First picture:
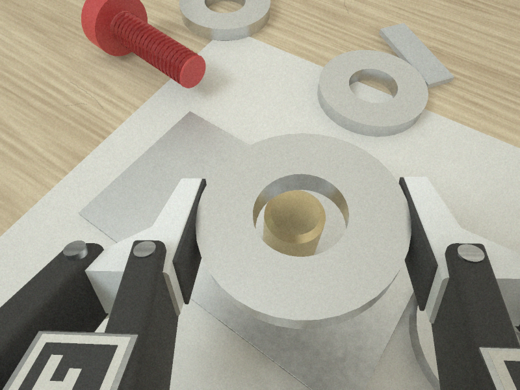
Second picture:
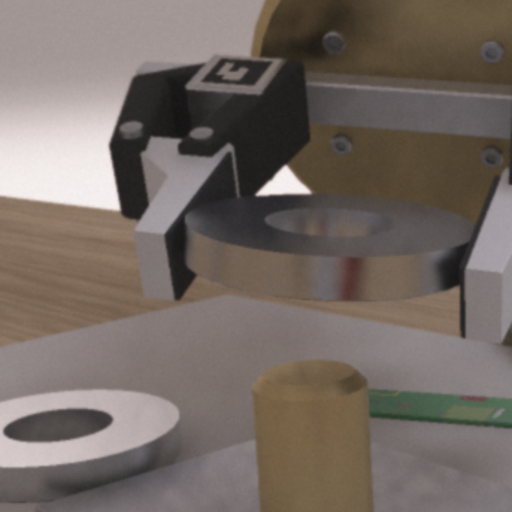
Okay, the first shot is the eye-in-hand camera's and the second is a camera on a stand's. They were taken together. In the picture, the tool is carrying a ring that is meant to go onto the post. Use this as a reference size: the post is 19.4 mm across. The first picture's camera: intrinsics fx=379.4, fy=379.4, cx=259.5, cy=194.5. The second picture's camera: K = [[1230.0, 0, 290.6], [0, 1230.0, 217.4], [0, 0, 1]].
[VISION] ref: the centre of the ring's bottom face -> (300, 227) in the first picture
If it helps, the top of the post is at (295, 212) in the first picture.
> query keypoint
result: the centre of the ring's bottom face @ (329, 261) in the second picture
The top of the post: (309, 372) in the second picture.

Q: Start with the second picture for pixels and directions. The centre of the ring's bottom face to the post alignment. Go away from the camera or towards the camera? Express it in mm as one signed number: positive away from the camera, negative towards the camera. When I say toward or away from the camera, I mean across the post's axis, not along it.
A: -12.4

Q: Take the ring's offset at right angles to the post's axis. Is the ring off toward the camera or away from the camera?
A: away from the camera

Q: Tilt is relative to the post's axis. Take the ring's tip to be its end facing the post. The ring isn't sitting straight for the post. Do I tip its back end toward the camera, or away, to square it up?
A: Away

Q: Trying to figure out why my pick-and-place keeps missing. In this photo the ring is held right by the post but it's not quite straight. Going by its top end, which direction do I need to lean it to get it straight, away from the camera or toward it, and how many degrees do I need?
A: Away from the camera, 4°

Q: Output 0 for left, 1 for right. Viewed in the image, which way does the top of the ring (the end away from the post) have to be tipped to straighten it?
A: 0

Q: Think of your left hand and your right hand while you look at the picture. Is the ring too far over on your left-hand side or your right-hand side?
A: It's too far over on the right-hand side.

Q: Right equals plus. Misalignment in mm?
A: 4.5 mm

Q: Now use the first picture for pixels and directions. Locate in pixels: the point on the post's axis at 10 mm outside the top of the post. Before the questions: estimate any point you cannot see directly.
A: (298, 195)

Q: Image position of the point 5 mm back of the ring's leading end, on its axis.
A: (300, 217)

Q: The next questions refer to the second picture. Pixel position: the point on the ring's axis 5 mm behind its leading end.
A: (330, 234)

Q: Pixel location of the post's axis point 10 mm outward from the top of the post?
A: (305, 313)

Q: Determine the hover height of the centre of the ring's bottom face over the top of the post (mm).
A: 16.3 mm

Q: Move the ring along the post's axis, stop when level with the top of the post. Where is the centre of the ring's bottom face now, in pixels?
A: (333, 351)

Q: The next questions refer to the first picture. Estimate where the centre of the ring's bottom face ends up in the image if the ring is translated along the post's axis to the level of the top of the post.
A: (294, 251)
